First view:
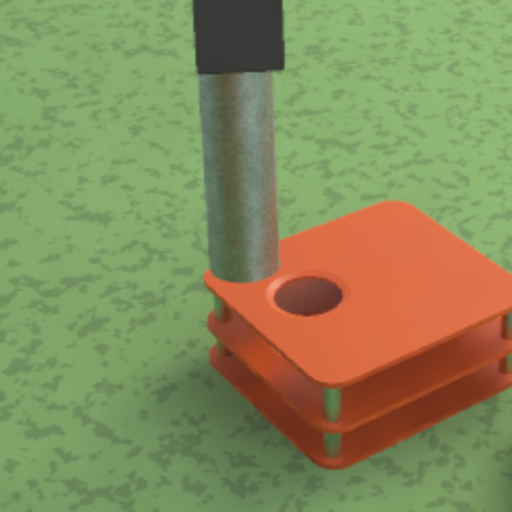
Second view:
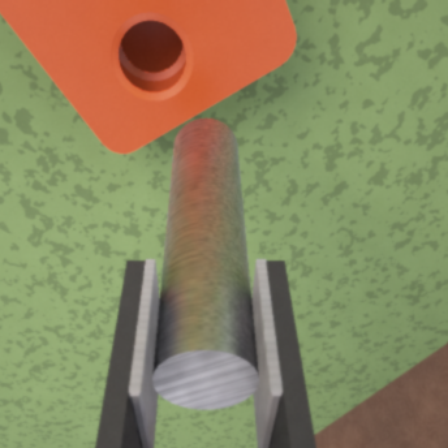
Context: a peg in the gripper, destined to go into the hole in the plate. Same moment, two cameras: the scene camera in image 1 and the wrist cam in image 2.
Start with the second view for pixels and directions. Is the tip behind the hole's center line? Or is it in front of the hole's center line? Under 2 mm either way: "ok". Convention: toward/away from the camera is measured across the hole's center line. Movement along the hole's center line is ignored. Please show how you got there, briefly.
The second view: tip at (205, 149), hole at (152, 59)
The first view: tip at (244, 265), hole at (308, 293)
Let g be the gap along the axis, d the offset away from the second view's camera, and s the offset to the right in the second view
s ≈ 12.0 mm
In the second view it looks 21.9 mm out along the axis: 0.33 g + 0.94 d - 0.11 s = 21.9
In the first view it looks 7.5 mm out along the axis: 0.82 g - 0.08 d - 0.56 s = 7.5
Solving: g = 19.1 mm, d = 18.0 mm
Answer: behind

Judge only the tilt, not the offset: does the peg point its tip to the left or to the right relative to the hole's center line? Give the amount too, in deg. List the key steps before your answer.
Tip at (205, 149)
50 mm back along its center line: (205, 271)
If it were straight, that would be at (226, 270)
The difference has a component of 20.9 px to the left
At about 4.77 px/mm, that's 20.9 / 4.77 = 4.4 mm
Its back end leans asin(4.4 / 50) = 5° that way, so its tip points to the right
Answer: right, 5°

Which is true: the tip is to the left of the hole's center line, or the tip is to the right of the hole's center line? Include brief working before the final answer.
Tip at (205, 149), hole at (152, 59)
Gap along the axis ≈ 19.2 mm
Pushed straight in, it lands at (200, 117)
Its miss has a component of 40.9 px to the right
Scale that way ≈ 3.4 px/mm
Offset = 40.9 / 3.4 = 12.0 mm
Answer: right
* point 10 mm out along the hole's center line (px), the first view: (307, 262)
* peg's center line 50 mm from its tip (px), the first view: (235, 86)
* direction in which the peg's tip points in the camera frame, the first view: [-0.02, 0.91, 0.41]
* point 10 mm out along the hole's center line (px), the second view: (152, 74)
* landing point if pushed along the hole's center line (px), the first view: (247, 326)
